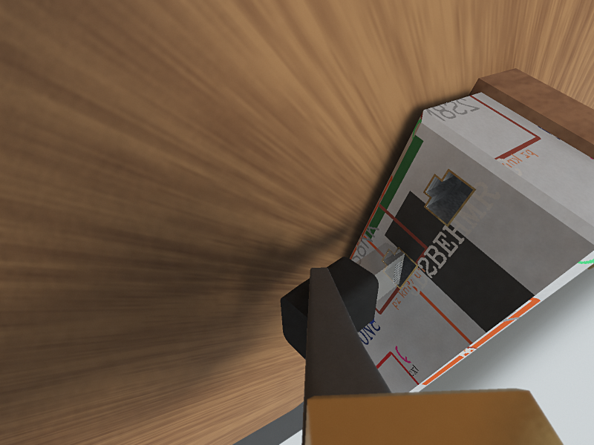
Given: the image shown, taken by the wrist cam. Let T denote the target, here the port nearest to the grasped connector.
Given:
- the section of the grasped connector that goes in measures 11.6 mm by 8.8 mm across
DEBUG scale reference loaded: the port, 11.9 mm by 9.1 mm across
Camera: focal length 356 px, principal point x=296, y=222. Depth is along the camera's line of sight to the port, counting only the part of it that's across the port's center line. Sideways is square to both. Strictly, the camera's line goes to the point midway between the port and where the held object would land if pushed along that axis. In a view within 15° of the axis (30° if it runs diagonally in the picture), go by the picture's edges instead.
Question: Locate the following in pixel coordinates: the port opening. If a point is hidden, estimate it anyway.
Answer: x=399, y=268
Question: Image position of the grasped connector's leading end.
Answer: x=392, y=262
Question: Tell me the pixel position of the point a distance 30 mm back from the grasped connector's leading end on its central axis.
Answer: x=318, y=317
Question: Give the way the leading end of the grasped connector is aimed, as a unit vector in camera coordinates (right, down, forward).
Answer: [0.76, -0.39, 0.52]
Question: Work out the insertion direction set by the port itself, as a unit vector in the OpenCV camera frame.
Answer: [0.78, -0.35, 0.52]
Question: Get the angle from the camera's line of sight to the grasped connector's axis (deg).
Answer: 49 degrees
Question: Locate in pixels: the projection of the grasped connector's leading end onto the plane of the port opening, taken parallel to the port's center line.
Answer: x=400, y=258
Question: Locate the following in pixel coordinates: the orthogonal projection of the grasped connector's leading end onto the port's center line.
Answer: x=392, y=273
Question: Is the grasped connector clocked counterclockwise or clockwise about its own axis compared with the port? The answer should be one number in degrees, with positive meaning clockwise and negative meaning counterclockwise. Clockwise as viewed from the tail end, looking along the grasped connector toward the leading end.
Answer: -18
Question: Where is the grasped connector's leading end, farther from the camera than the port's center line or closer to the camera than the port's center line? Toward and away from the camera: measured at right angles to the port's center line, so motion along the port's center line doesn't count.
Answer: Closer
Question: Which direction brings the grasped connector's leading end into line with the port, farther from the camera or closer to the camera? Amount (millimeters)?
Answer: Farther, 3.0 mm
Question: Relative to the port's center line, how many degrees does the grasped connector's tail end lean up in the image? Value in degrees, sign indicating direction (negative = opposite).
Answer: -3
